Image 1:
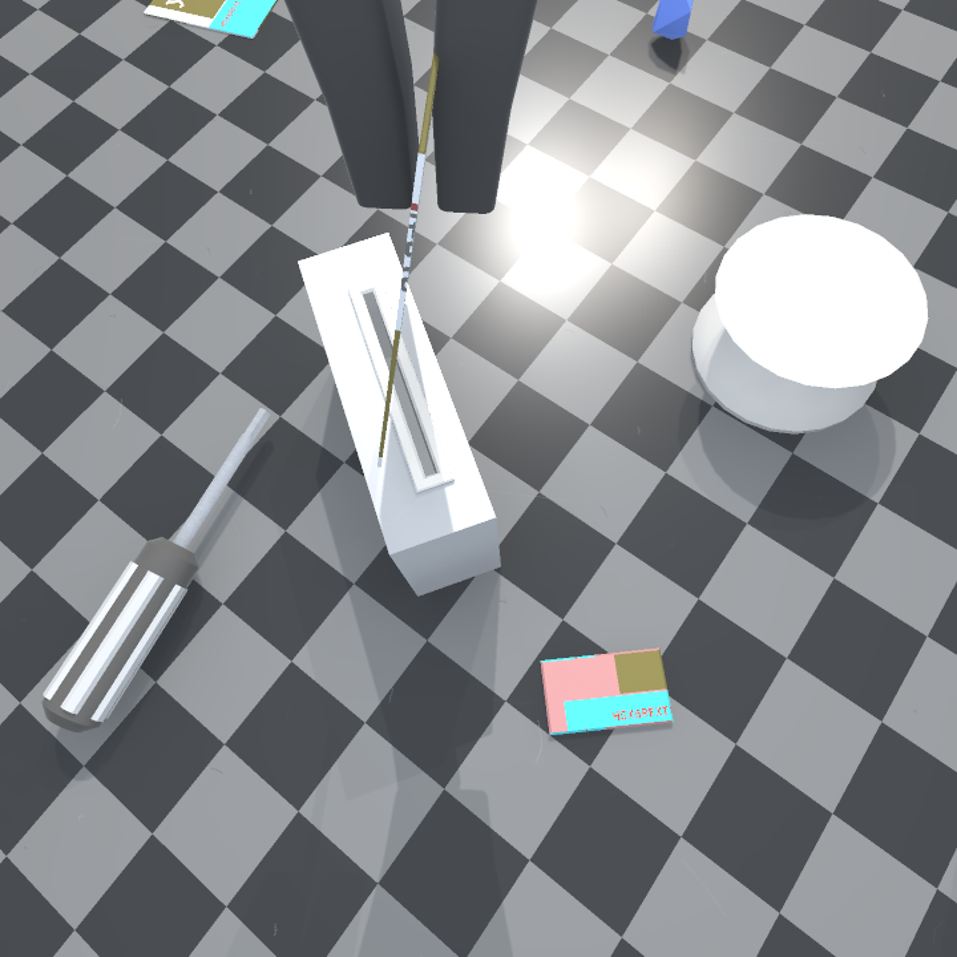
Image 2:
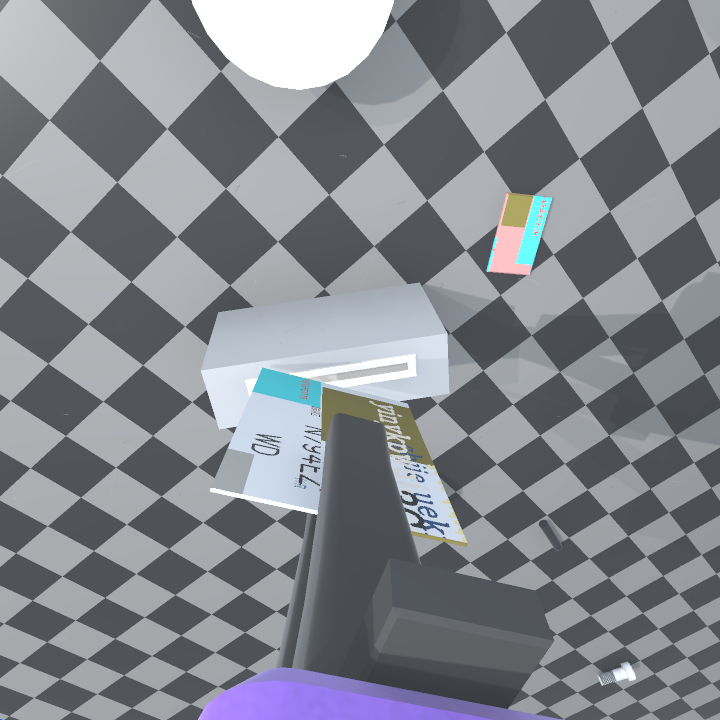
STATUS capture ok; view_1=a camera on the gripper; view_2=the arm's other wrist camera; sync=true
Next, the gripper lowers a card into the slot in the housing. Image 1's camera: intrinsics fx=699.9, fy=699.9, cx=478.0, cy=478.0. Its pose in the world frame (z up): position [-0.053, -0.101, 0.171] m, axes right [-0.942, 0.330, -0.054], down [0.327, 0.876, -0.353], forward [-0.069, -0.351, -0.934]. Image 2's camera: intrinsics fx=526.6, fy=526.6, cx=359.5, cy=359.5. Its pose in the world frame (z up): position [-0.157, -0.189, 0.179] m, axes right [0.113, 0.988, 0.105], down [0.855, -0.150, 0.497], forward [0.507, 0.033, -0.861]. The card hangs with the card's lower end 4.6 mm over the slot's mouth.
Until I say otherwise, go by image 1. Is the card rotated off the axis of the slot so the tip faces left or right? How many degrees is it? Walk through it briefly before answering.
Tip at (393, 371)
50 mm back along its center line: (414, 218)
If it were straight, that would be at (346, 235)
The difference has a component of 69.9 px right
At about 5.44 px/mm, that's 69.9 / 5.44 = 12.8 mm
Its rear end leans asin(12.8 / 50) = 15° that way, so its tip points left
=> 15° left
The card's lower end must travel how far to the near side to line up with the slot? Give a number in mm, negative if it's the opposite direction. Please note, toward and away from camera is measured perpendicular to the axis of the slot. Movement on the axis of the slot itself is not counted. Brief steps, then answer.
Image 1: tip at (393, 371), slot at (397, 377)
Image 2: tip at (335, 386), slot at (332, 379)
Let g be the gap along the axis, d the offset away from image 1's camera, and s the offset to the right in image 1
s ≈ -0.6 mm
In image 1 it looks 1.7 mm out along the axis: 0.51 g + 0.86 d = 1.7
In image 2 it looks 0.8 mm across the axis (right is positive): -1.0 d - 0.03 s = 0.8
Solving: g = 4.7 mm, d = -0.8 mm
=> -0.8
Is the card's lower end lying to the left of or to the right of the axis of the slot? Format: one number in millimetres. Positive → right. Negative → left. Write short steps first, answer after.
Tip at (393, 371), slot at (397, 377)
Gap along the axis ≈ 4.6 mm
Pushed straight in, it lands at (396, 380)
Its miss has a component of 2.3 px left
Scale that way ≈ 3.93 px/mm
Offset = 2.3 / 3.93 = 0.6 mm
=> -0.6
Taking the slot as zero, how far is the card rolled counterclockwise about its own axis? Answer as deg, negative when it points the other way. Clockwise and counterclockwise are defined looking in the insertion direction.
-23
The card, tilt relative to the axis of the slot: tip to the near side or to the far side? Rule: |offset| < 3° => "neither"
neither
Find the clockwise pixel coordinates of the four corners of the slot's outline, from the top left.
(361, 293), (372, 289), (437, 471), (425, 475)
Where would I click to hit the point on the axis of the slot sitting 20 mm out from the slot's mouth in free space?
(383, 334)
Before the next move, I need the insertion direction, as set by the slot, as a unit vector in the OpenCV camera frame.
[0.05, 0.35, 0.93]
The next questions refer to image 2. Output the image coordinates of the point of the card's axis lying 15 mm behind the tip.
(336, 400)
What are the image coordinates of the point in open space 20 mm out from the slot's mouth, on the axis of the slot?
(336, 410)
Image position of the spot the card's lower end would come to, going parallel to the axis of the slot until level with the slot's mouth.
(335, 380)
